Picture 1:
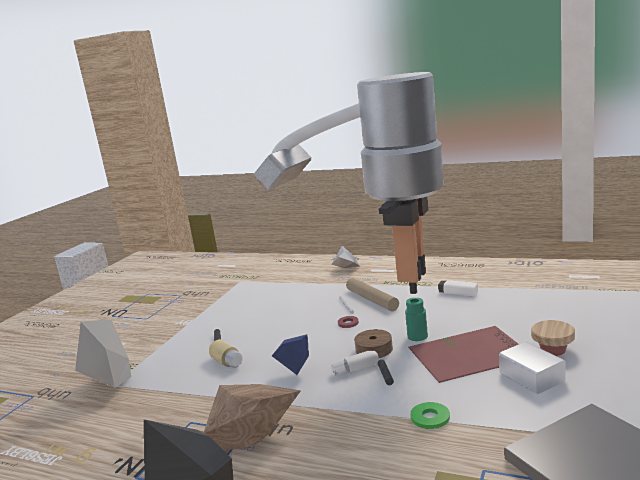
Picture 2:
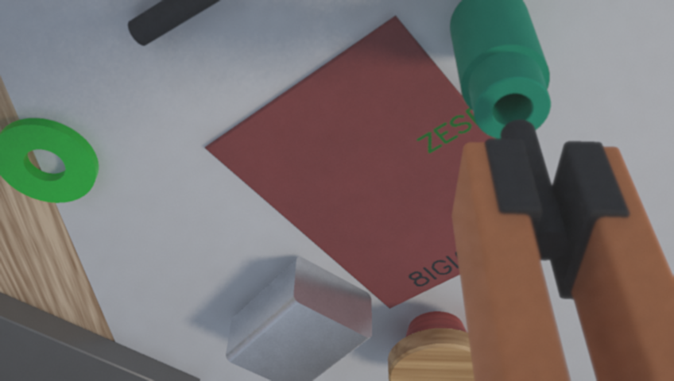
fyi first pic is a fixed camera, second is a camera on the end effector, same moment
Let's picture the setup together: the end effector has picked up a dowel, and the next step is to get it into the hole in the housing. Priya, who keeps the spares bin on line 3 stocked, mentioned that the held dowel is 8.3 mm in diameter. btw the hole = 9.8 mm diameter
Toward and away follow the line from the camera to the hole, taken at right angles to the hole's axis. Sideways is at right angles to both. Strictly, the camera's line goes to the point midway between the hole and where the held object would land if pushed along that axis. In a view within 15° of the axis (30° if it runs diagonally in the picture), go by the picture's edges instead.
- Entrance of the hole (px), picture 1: (414, 300)
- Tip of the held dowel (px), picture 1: (413, 292)
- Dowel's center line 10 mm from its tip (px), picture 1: (412, 284)
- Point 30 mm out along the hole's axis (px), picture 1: (412, 275)
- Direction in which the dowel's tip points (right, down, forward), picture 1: [0.13, 0.94, 0.30]
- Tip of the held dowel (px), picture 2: (517, 133)
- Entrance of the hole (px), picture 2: (512, 110)
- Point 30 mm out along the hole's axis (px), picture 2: (533, 189)
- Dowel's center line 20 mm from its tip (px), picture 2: (532, 188)
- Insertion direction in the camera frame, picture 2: [0.02, -0.66, 0.75]
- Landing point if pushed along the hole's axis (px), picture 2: (511, 110)
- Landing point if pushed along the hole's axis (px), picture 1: (414, 300)
